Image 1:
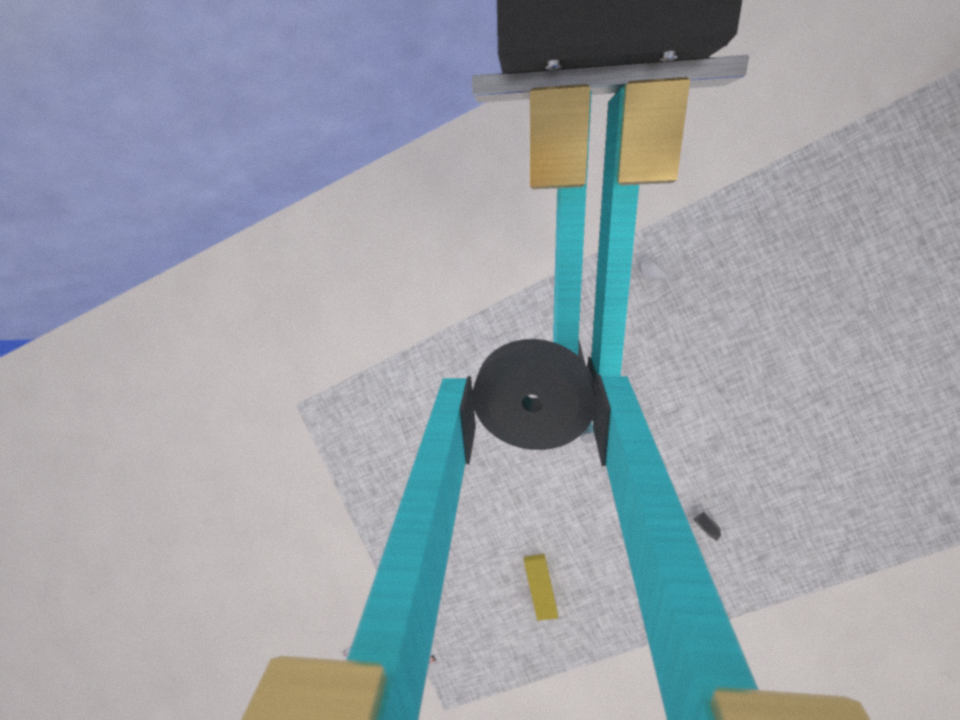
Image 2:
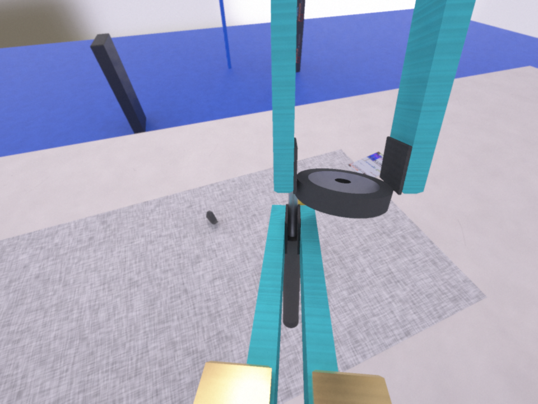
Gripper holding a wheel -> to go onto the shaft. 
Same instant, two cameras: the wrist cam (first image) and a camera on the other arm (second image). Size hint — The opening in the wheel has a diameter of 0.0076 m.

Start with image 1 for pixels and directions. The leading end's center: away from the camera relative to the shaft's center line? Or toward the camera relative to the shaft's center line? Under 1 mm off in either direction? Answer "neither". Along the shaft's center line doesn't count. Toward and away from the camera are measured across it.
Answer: toward
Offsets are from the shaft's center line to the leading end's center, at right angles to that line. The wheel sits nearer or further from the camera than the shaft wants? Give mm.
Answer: Nearer, 29.0 mm.
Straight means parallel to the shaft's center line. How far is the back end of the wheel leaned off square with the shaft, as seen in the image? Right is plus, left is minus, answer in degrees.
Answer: -6°
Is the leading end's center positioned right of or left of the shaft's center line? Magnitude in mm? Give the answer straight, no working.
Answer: left, 18.5 mm
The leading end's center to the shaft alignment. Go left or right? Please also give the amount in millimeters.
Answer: right, 18.5 mm
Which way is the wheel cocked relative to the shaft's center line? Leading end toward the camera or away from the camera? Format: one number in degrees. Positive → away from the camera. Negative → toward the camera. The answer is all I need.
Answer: -2
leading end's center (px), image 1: (534, 389)
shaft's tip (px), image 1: (588, 438)
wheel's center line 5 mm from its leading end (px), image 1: (533, 397)
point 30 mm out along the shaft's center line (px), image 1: (599, 493)
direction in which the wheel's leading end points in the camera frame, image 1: [0.19, -0.51, 0.84]
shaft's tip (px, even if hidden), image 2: (293, 186)
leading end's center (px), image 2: (339, 198)
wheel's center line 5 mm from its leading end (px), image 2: (341, 189)
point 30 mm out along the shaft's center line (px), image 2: (294, 136)
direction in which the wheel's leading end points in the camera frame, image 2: [-0.07, 0.92, 0.39]
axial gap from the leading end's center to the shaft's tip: 4.1 mm
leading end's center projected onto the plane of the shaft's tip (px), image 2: (338, 205)
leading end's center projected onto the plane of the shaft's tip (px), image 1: (533, 383)
